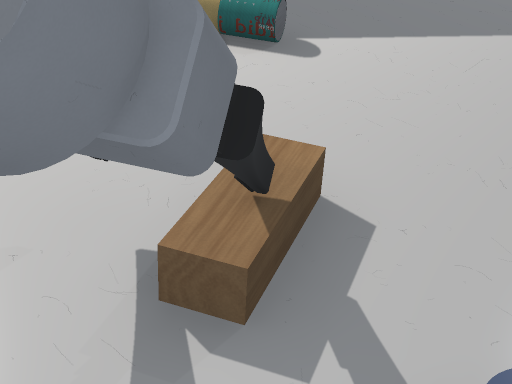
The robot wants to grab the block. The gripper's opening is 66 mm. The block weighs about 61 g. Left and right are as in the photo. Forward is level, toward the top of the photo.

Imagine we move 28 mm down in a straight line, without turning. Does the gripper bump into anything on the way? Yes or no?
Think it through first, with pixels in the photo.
Path of the gripper's tip: (181, 160) to (181, 215)
Height above the table: 34 mm to 5 mm
After 1 mm, a finger hits the block at (250, 194).
Answer: Yes
